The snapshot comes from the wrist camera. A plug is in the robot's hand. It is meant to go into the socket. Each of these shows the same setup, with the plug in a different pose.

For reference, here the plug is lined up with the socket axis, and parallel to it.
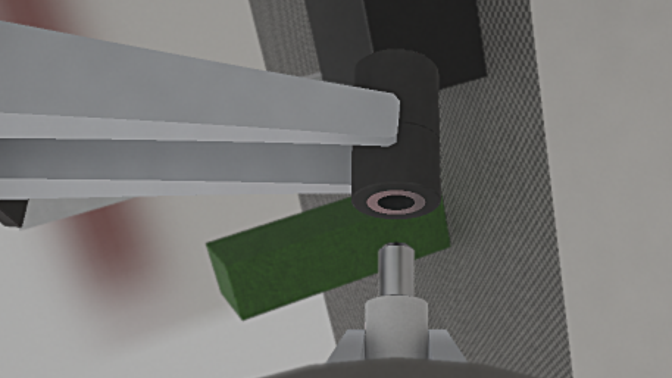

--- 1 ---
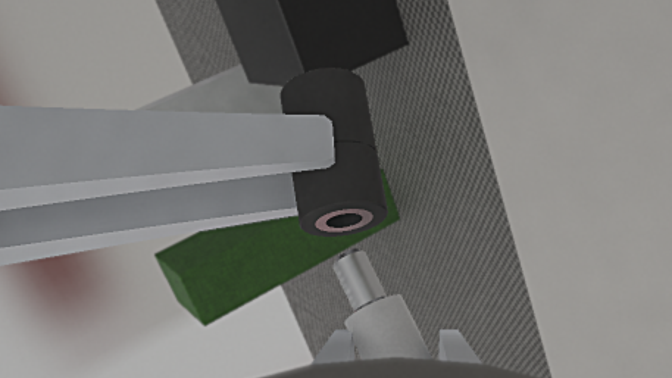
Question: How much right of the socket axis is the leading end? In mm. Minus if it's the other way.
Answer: -0.7

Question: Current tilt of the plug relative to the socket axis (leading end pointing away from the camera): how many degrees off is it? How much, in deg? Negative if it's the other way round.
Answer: -3

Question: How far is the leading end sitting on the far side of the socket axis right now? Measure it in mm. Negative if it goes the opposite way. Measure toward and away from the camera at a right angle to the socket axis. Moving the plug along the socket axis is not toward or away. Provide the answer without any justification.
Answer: -4.9

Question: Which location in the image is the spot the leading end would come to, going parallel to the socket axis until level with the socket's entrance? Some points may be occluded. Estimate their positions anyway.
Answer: [339, 213]

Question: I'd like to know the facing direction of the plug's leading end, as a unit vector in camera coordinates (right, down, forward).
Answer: [-0.43, -0.88, 0.18]

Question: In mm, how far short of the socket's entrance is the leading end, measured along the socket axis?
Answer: 10.2 mm

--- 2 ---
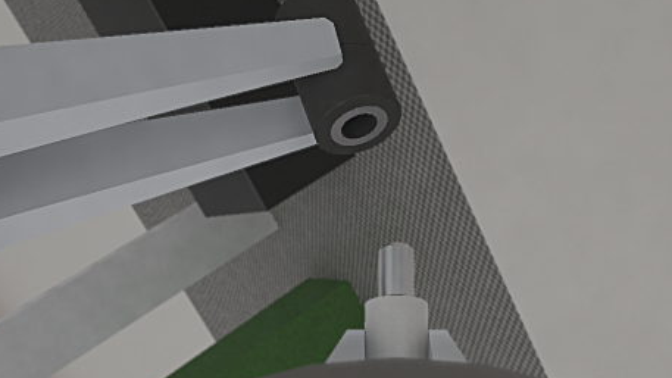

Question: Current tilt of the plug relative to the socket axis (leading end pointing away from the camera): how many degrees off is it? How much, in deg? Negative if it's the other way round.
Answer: -4

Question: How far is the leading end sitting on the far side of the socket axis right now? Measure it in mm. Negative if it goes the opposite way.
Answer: +11.2

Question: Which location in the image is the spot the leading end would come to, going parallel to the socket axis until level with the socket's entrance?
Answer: [360, 155]

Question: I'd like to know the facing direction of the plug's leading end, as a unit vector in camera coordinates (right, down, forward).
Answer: [-0.01, -0.96, 0.29]

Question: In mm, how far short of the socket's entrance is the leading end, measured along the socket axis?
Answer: 26.6 mm

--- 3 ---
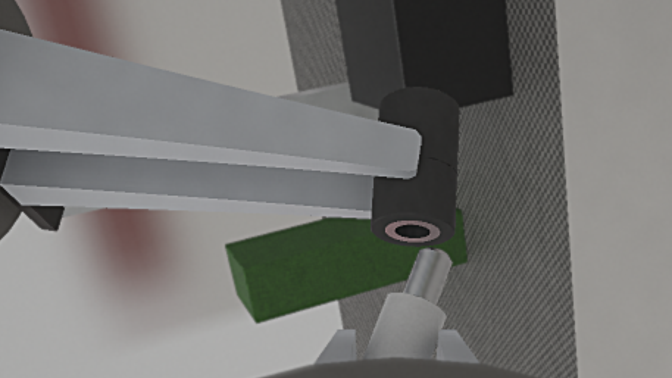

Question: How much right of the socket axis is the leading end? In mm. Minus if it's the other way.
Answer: +6.1

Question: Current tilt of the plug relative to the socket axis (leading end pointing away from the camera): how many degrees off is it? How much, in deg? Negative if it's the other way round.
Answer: +2

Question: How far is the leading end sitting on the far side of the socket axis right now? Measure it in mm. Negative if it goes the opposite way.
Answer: -11.0

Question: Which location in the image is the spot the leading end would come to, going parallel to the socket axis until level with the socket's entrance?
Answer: [438, 214]

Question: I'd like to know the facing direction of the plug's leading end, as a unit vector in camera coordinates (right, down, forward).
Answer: [0.34, -0.89, 0.31]

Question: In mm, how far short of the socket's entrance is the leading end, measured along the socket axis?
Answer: 9.8 mm
